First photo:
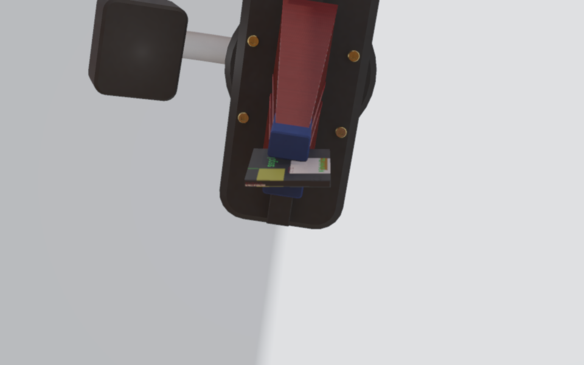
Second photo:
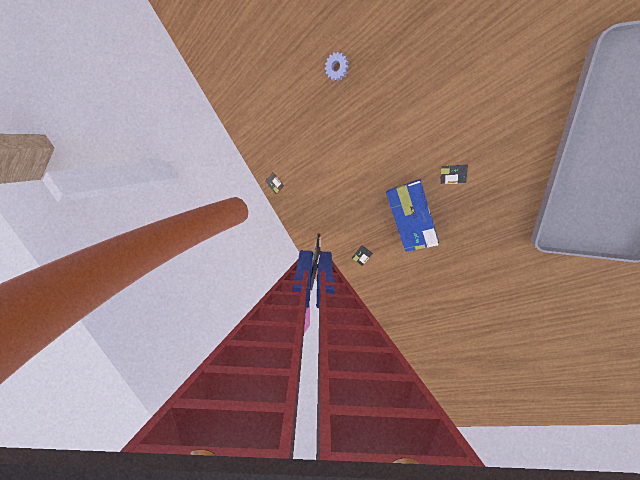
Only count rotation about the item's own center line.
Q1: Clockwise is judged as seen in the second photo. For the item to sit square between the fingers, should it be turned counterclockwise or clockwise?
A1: Counterclockwise
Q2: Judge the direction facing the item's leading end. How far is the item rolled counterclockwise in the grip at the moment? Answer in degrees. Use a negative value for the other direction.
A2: 8
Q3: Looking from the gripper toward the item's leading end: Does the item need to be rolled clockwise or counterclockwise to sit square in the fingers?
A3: Counterclockwise
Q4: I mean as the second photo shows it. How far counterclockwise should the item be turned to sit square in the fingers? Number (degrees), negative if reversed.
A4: 8
